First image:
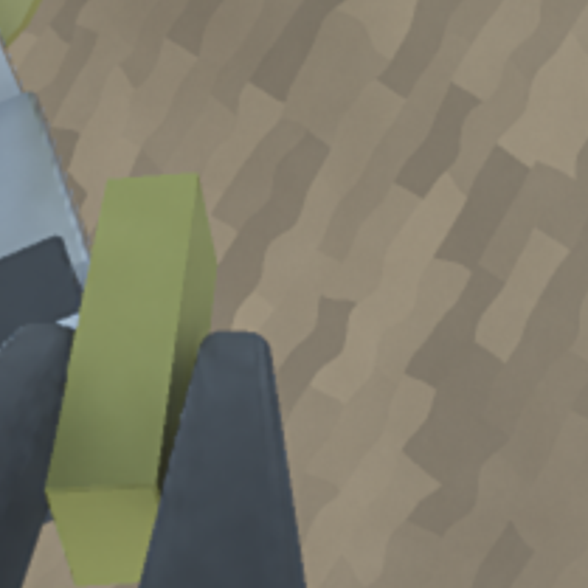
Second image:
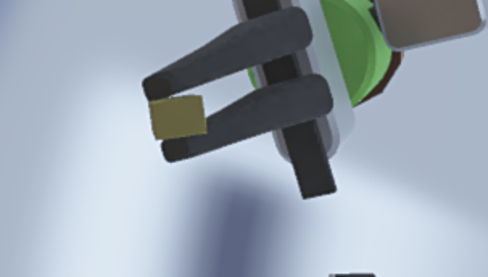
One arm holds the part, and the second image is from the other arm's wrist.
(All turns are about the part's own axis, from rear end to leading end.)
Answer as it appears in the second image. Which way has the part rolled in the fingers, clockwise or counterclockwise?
Clockwise
